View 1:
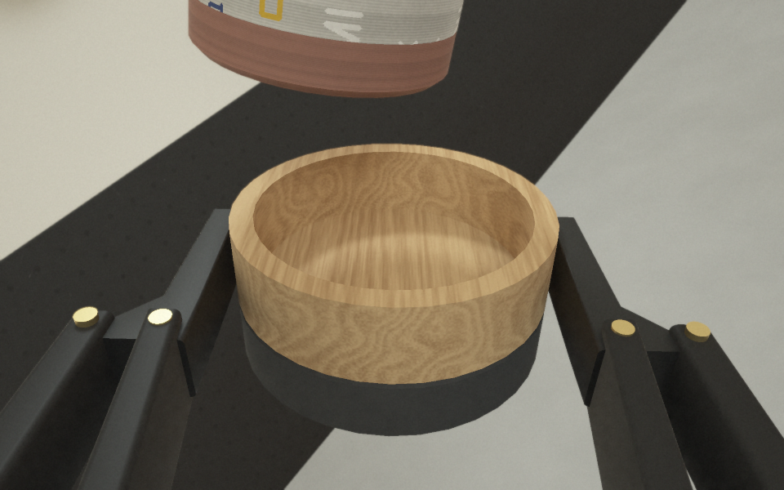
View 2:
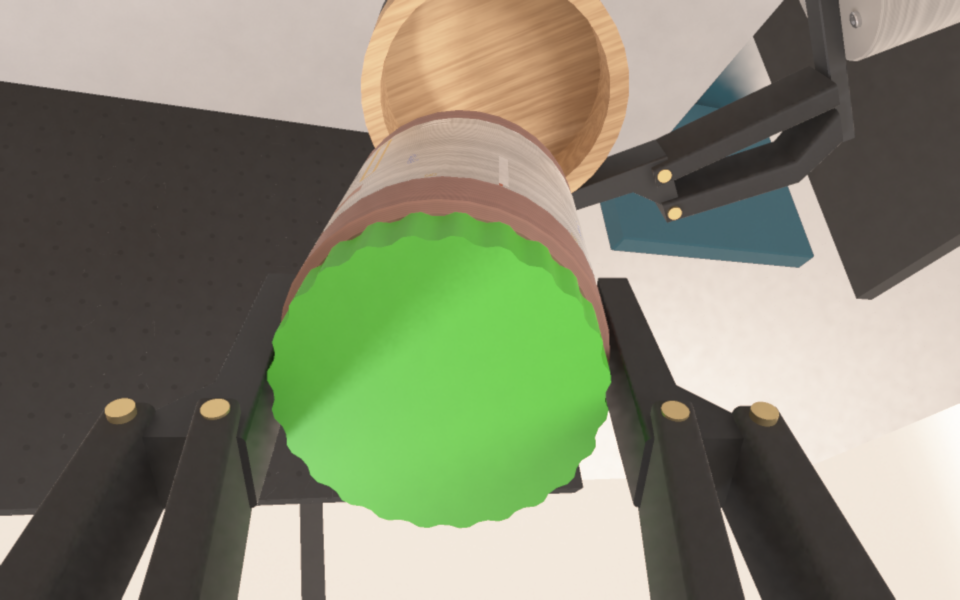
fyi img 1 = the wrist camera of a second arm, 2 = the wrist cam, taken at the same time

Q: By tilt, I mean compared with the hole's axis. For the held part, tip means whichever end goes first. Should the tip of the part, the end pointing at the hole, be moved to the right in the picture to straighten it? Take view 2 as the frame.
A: No
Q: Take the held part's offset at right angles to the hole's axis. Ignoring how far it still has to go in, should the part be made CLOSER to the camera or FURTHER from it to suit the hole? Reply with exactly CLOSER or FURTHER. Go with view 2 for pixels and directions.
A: CLOSER
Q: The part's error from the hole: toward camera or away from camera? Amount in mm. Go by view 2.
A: Away from camera, 24 mm.
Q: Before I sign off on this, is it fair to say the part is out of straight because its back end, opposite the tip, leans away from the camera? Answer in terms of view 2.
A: No
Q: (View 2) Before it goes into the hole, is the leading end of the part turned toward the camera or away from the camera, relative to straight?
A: away
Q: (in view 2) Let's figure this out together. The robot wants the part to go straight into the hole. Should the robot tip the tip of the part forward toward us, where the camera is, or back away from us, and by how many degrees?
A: Forward toward us, 8 degrees.
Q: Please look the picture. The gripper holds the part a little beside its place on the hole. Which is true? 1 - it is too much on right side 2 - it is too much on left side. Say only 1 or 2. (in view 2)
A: 2
